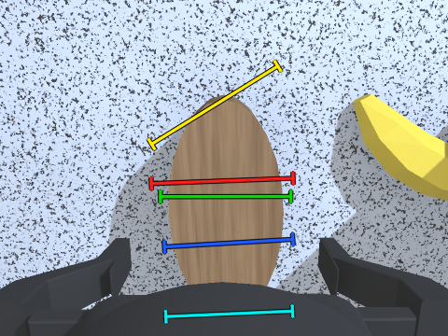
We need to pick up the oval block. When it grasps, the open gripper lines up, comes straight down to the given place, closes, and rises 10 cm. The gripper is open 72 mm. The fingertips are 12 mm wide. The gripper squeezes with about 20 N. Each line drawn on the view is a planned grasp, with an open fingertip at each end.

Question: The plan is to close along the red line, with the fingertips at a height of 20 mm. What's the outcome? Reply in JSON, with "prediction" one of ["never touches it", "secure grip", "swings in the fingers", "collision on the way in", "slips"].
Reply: {"prediction": "secure grip"}
